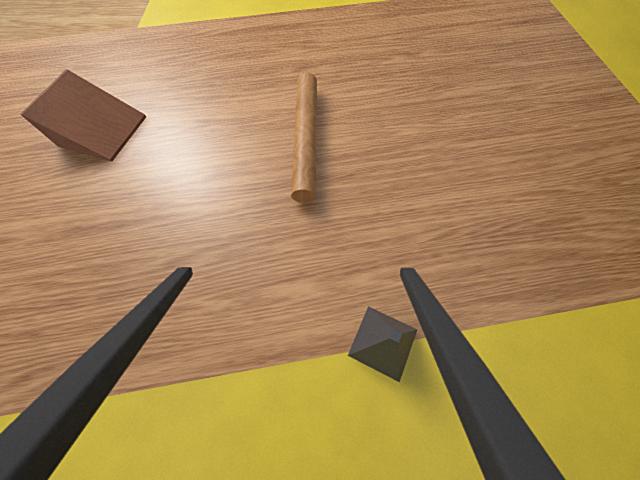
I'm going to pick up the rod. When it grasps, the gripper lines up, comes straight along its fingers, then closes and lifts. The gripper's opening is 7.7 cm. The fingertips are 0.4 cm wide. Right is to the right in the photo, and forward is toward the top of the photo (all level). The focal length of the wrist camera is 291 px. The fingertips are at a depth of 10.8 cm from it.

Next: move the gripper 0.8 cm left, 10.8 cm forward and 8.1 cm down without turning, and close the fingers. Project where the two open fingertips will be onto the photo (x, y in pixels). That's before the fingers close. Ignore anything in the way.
(249, 171) and (348, 171)

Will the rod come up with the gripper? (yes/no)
yes

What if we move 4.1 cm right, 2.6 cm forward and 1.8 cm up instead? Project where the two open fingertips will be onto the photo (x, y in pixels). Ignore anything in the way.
(299, 185) and (520, 185)

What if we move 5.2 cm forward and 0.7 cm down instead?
(218, 169) and (383, 169)
